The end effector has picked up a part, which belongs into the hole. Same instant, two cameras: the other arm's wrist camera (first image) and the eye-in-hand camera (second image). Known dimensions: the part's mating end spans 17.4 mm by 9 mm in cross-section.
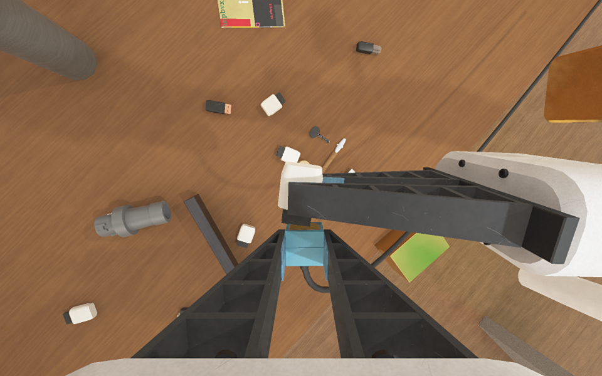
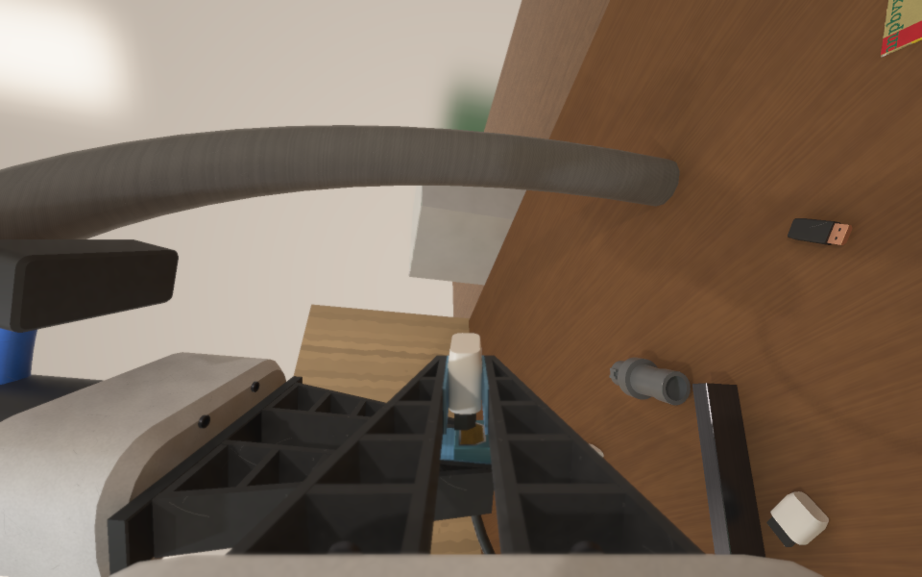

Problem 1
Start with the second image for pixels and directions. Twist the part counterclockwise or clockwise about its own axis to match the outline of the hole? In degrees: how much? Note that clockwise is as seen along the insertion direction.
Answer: Counterclockwise, 2°
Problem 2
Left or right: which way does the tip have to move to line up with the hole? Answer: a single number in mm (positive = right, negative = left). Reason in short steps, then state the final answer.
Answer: Tip at (465, 418), hole at (472, 433)
Gap along the axis ≈ 3.9 mm
Pushed straight in, it lands at (465, 426)
Its miss has a component of 6.4 px left
Scale that way ≈ 2.3 px/mm
Offset = 6.4 / 2.3 = 2.8 mm
Final answer: 2.8
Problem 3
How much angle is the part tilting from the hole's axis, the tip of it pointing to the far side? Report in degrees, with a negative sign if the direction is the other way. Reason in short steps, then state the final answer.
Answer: Tip at (465, 418)
30 mm back along its center line: (465, 355)
If it were straight, that would be at (465, 352)
The difference has a component of 2.8 px to the near side
At about 0.72 px/mm, that's 2.8 / 0.72 = 3.9 mm
Its back end leans asin(3.9 / 30) = 7° that way, so its tip points to the far side
Final answer: 7
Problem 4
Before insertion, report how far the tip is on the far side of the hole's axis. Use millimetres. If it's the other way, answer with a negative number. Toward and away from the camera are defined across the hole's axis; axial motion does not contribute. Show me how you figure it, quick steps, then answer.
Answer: The second image: tip at (465, 418), hole at (472, 433)
The first image: tip at (295, 222), hole at (304, 226)
Let g be the gap along the axis, d the offset away from the second image's camera, and s the offset to the right in the second image
s ≈ -2.8 mm
In the second image it looks 6.0 mm out along the axis: 0.88 g + 0.48 d = 6.0
In the first image it looks -5.3 mm across the axis (right is positive): -1.0 d - 0.01 s = -5.3
Solving: g = 3.9 mm, d = 5.3 mm
Final answer: 5.3
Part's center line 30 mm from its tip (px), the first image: (302, 175)
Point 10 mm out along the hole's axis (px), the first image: (304, 211)
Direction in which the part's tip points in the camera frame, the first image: [-0.13, 0.96, 0.25]
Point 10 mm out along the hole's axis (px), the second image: (472, 410)
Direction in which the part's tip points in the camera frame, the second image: [0.00, 0.97, 0.26]
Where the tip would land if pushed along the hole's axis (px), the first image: (296, 228)
